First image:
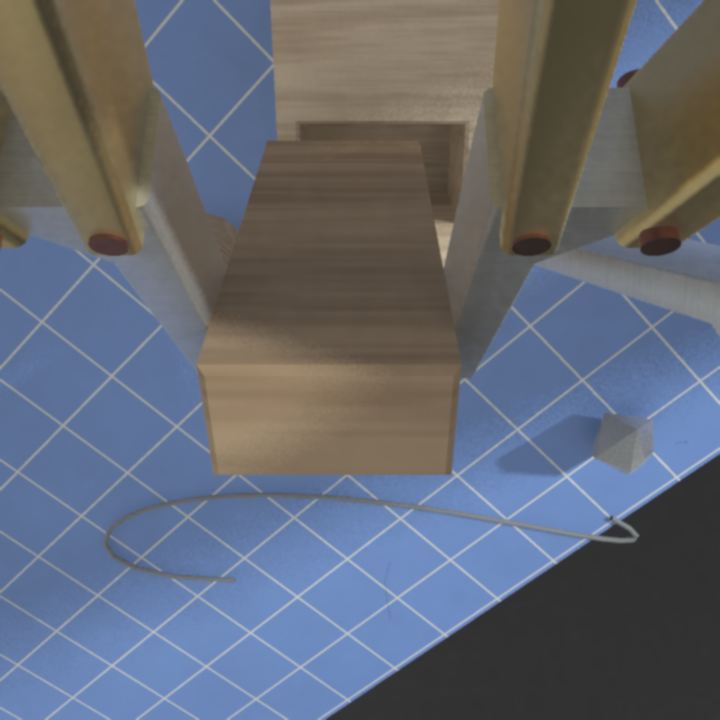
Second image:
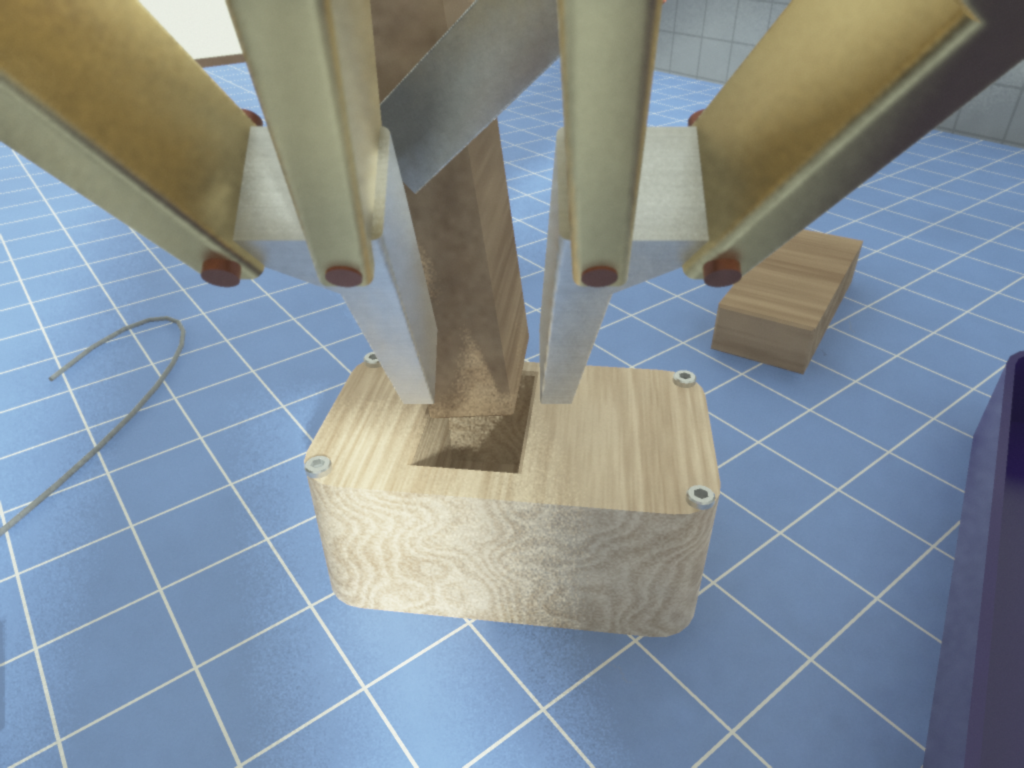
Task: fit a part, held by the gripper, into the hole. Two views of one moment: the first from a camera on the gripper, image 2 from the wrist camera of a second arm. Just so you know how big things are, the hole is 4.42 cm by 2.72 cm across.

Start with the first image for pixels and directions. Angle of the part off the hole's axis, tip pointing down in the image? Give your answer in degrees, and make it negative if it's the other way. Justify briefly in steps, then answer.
Tip at [343, 180]
50 mm back along its center line: [339, 268]
If it were straight, that would be at [337, 238]
The difference has a component of 30.3 px down in the image
At about 4.55 px/mm, that's 30.3 / 4.55 = 6.7 mm
Its back end leans asin(6.7 / 50) = 8° that way, so its tip points up in the image
Answer: -8
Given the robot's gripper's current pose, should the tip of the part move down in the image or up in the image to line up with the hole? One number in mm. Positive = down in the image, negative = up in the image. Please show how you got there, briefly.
Tip at [343, 180], hole at [382, 176]
Gap along the axis ≈ 5.2 mm
Pushed straight in, it lands at [344, 175]
Its miss has a component of 0.8 px up in the image
Scale that way ≈ 3.66 px/mm
Offset = 0.8 / 3.66 = 0.2 mm
Answer: 0.2
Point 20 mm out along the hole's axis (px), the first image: [383, 195]
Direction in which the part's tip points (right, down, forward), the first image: [0.00, -0.57, 0.82]
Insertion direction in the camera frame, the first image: [0.00, -0.45, 0.89]
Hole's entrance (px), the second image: [478, 414]
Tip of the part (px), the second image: [484, 377]
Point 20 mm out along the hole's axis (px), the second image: [475, 352]
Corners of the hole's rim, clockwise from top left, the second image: [445, 367], [535, 373], [517, 470], [410, 462]
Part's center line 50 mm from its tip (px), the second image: [451, 208]
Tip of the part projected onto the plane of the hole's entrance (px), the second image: [484, 392]
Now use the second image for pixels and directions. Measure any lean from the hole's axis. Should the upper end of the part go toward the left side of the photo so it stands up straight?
No
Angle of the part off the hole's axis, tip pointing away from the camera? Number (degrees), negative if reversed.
-1
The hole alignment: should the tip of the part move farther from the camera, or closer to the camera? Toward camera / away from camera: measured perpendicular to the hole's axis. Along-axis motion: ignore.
Closer
